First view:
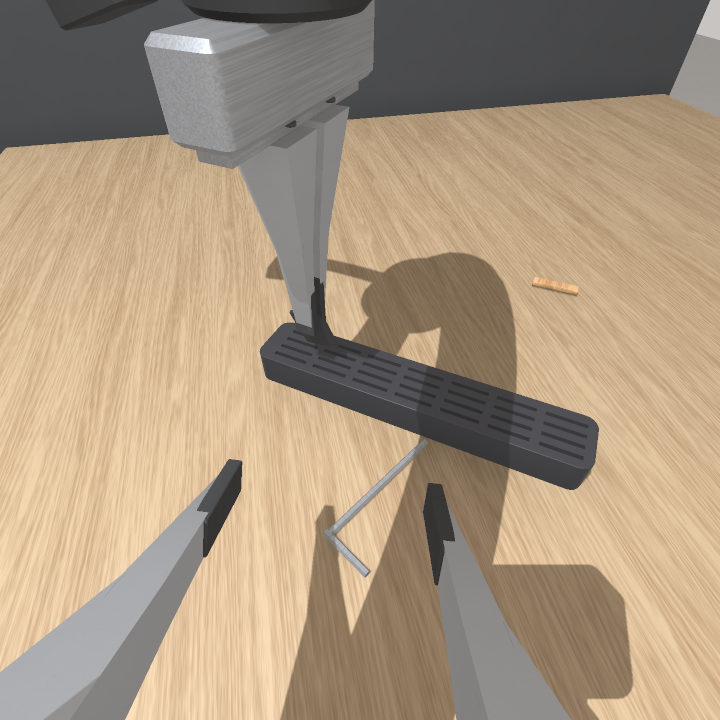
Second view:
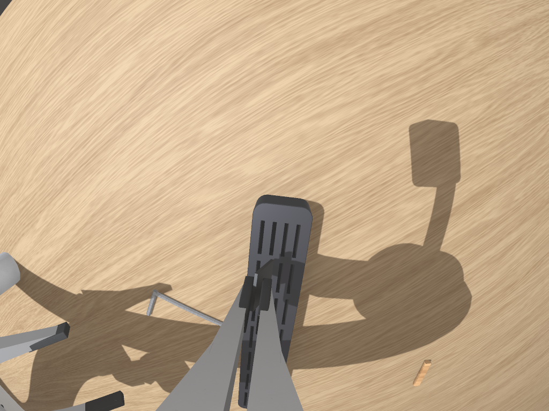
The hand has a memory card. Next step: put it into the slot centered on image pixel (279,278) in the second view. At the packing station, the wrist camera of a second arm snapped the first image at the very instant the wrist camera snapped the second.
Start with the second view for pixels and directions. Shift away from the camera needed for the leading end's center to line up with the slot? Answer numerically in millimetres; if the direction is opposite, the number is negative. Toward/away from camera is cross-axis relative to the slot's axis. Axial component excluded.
+9
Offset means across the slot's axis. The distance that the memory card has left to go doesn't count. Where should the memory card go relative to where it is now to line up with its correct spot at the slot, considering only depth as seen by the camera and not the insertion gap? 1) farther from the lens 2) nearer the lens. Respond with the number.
1
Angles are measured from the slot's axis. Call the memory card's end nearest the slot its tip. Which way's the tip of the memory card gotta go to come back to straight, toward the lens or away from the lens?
Toward
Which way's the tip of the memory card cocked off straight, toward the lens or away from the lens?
Away
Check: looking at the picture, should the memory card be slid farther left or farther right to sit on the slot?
Farther right
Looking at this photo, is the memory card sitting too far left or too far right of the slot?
It's sitting too far left.
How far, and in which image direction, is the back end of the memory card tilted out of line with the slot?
15° to the left
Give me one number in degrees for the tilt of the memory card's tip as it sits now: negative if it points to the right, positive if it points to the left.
-15°
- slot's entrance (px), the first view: [339, 355]
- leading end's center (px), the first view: [322, 343]
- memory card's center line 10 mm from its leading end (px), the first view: [317, 335]
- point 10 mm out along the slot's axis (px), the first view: [339, 344]
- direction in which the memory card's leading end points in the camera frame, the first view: [0.26, 0.55, 0.79]
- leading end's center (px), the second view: [270, 276]
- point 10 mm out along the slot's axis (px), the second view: [279, 285]
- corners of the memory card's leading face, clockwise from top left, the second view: [271, 258], [274, 259], [269, 292], [266, 292]
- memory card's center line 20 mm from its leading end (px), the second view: [260, 286]
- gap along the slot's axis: 13 mm
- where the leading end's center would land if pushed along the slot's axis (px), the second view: [271, 266]
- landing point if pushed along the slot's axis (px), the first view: [324, 358]
